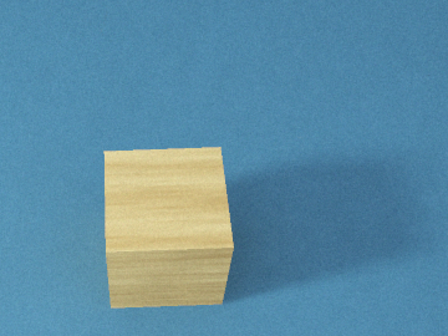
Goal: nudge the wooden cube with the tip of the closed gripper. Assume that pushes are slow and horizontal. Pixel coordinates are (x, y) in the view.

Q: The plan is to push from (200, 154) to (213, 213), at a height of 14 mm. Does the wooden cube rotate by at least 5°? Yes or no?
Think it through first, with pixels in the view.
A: In the view, it goes mostly down.
The center of mass is at (164, 229). Projected to the push's height, it's at (163, 243).
The push's line passes right of the center of mass.
Pushing down, right of the center of mass, turns it clockwise.
Answer: Yes
